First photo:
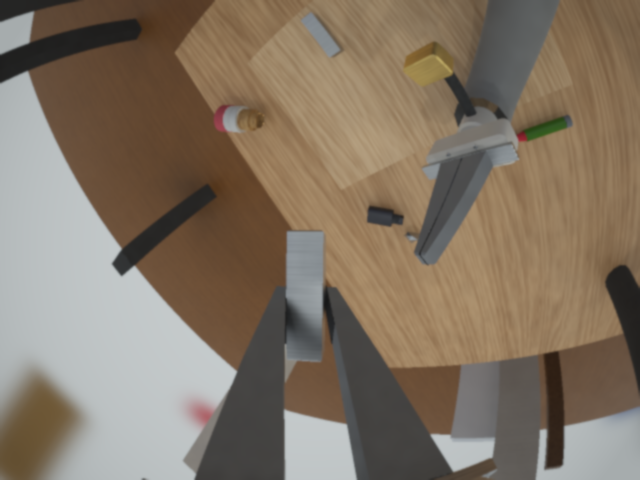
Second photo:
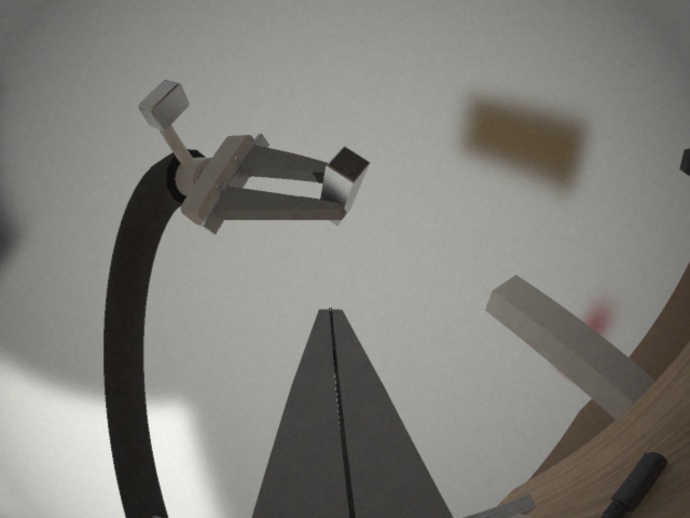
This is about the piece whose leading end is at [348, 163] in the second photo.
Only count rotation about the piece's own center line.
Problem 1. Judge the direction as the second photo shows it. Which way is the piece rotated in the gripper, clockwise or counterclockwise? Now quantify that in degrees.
12° clockwise
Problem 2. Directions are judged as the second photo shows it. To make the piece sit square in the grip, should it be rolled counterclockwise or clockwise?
counterclockwise
